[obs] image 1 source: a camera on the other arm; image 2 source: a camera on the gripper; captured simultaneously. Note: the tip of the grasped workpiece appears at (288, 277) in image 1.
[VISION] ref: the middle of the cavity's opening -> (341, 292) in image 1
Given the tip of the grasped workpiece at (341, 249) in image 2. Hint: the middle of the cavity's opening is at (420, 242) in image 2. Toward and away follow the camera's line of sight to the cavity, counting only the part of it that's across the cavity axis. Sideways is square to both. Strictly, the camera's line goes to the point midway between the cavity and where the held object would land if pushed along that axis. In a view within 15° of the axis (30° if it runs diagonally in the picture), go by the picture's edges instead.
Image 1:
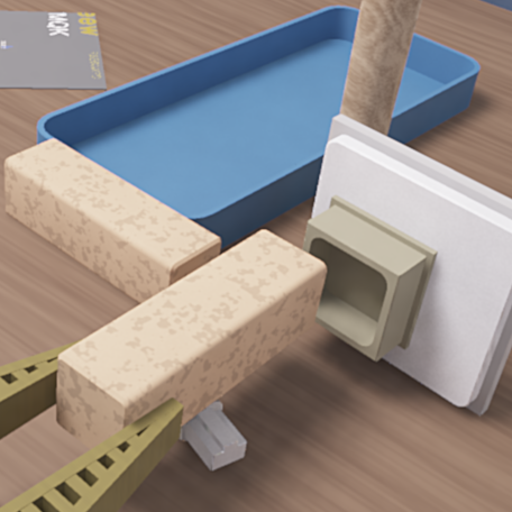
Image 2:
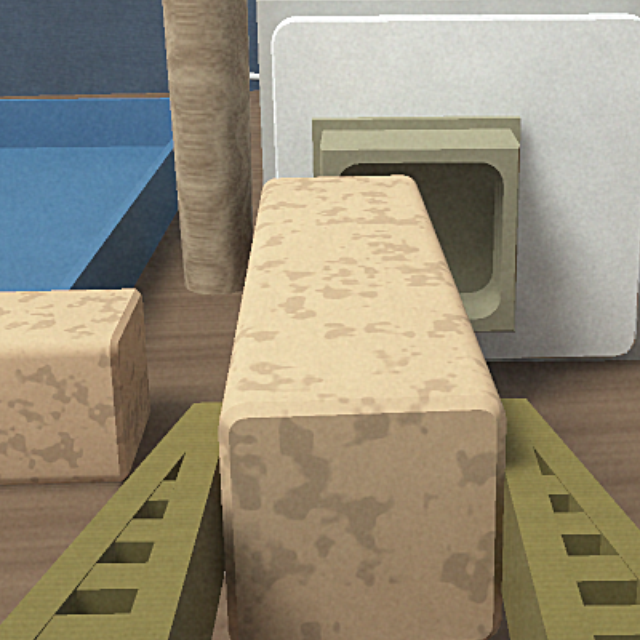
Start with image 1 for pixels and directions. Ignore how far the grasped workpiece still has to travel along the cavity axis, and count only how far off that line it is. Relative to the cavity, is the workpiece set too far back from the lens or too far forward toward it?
Too far back from the lens, 5.8 mm.
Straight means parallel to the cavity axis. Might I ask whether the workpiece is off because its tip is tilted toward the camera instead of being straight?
No
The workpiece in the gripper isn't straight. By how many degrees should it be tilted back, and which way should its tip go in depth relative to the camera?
3°, tip toward the camera
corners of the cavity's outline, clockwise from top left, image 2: (335, 163), (504, 161), (500, 318), (338, 320)
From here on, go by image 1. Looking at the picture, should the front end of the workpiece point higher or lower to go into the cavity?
lower
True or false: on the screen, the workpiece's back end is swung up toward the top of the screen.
False
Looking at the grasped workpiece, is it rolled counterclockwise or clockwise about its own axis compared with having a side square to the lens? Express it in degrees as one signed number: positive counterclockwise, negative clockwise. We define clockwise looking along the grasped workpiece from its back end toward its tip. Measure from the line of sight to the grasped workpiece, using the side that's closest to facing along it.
34
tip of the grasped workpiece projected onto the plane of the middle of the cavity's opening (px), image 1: (308, 265)
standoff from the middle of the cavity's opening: 10.1 mm
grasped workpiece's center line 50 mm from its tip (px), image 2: (351, 369)
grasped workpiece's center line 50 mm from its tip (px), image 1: (183, 349)
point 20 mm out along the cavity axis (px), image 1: (302, 319)
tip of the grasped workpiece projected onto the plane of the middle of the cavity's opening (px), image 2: (342, 231)
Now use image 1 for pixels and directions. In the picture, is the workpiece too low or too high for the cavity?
It's too high in the picture.
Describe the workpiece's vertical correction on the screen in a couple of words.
Move it down
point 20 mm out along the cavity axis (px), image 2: (426, 281)
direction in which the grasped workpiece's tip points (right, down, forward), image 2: [-0.07, -0.25, 0.97]
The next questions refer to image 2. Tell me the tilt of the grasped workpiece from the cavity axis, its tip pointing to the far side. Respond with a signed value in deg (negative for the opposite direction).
1
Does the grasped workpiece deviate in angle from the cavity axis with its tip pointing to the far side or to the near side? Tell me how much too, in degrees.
far side, 1°
